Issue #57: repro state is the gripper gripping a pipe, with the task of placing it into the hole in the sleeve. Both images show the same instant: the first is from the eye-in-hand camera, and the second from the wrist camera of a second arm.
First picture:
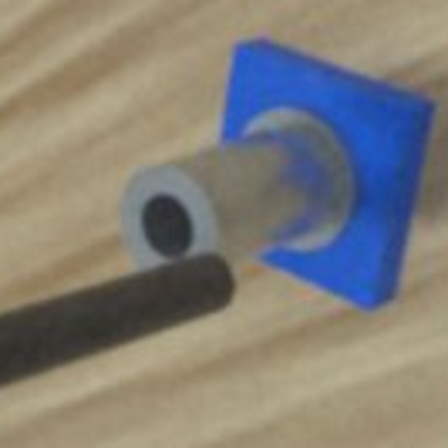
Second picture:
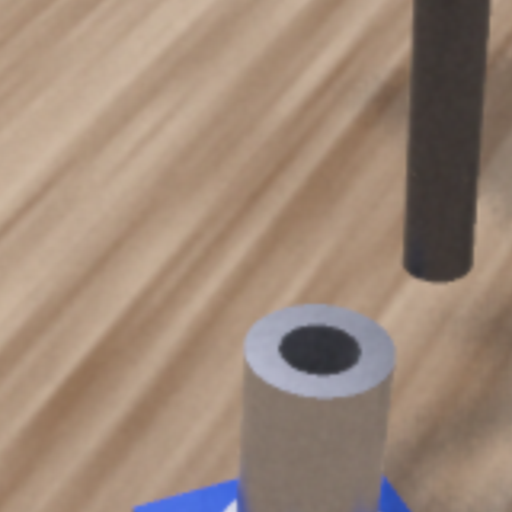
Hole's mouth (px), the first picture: [167, 226]
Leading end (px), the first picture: [210, 281]
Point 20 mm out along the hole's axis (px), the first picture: [44, 272]
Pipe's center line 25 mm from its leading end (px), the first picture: [41, 337]
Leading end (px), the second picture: [437, 262]
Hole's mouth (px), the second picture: [320, 349]
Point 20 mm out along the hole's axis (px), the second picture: [334, 168]
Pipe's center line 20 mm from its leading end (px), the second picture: [448, 70]
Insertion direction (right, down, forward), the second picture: [-0.05, 0.72, 0.69]
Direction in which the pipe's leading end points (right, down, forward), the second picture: [0.00, 0.74, 0.67]
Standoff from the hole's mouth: 7 mm
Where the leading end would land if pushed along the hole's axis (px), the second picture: [430, 321]
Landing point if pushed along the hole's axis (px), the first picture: [249, 265]
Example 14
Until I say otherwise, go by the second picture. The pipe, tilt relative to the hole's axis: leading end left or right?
Right
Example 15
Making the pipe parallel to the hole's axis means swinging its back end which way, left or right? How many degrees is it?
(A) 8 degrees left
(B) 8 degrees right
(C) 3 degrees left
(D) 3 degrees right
D
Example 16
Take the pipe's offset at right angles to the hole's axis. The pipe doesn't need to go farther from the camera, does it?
No, it doesn't.
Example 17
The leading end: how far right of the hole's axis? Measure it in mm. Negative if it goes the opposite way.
10
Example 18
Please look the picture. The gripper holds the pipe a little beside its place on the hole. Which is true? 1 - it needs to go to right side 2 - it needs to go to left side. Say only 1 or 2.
2
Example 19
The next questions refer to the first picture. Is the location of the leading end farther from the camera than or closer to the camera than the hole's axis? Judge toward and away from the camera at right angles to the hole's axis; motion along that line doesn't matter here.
Closer
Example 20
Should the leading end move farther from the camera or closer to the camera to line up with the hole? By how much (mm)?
Farther, 9 mm
